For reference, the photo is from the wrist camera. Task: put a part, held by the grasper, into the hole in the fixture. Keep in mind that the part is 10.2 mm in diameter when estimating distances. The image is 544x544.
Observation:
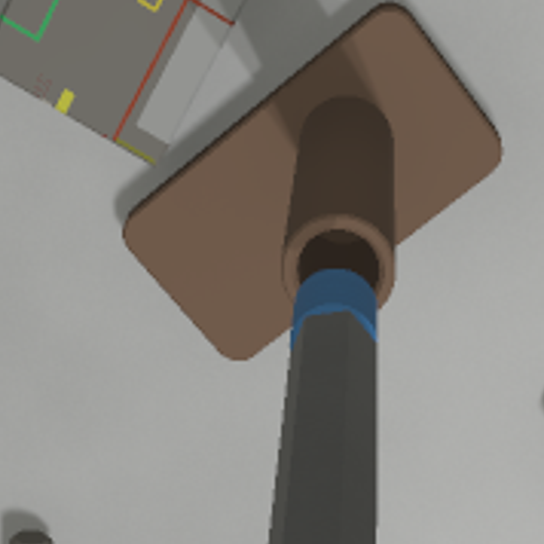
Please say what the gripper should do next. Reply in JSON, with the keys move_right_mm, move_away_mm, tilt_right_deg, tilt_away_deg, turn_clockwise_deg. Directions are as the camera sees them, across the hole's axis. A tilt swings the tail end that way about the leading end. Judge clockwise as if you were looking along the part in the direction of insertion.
{"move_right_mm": 0.0, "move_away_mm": 0.2, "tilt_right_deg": 0, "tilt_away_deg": 0, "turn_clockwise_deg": 0}
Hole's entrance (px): (338, 271)
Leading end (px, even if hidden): (336, 306)
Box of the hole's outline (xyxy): [296, 231, 379, 311]
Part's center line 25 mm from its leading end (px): (331, 386)
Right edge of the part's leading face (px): (369, 309)
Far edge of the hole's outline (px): (335, 311)
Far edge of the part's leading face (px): (333, 338)
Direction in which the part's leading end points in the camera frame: [0.00, -0.55, 0.84]
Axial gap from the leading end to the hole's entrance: 13.0 mm
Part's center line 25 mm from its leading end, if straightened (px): (330, 386)
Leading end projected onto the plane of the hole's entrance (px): (338, 270)
